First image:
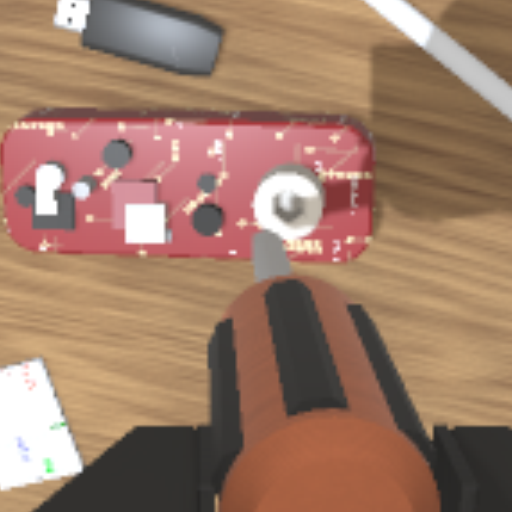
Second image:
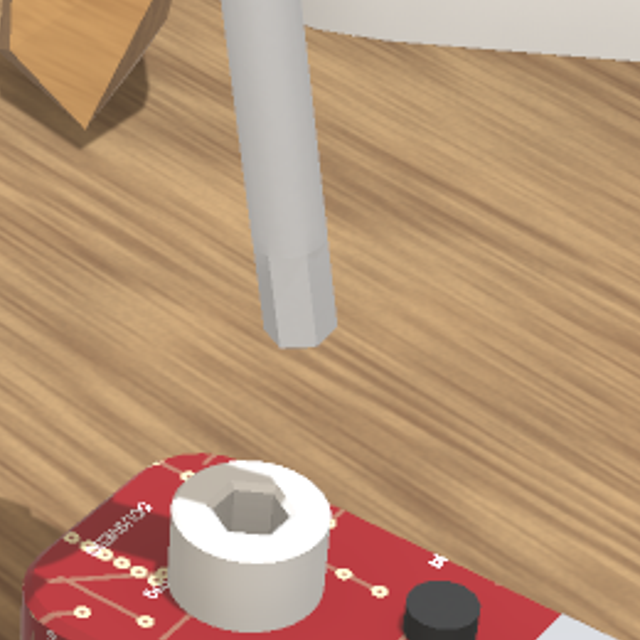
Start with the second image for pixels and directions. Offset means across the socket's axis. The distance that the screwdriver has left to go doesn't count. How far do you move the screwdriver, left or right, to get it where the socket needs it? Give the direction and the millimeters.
3.1 mm left
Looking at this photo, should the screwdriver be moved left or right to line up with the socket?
It should be moved left.
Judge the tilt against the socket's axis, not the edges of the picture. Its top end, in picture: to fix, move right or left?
right
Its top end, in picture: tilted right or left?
left
